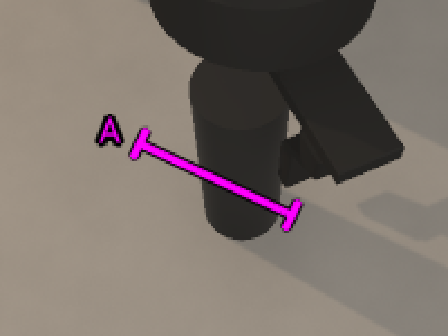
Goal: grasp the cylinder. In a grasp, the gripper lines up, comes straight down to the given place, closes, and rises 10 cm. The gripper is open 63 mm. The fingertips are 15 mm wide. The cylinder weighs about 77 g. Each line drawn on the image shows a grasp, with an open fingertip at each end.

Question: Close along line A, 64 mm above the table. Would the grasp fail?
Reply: Yes
